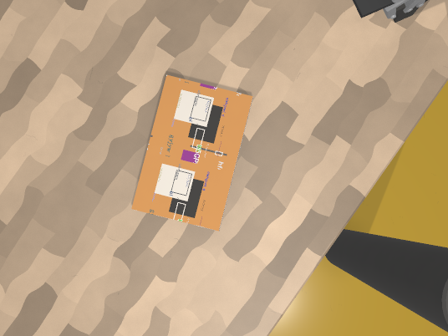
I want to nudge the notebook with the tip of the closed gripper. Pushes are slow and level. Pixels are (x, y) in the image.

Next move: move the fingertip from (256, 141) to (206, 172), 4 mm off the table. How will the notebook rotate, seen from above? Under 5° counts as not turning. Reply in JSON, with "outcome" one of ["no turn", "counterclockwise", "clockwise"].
{"outcome": "clockwise"}
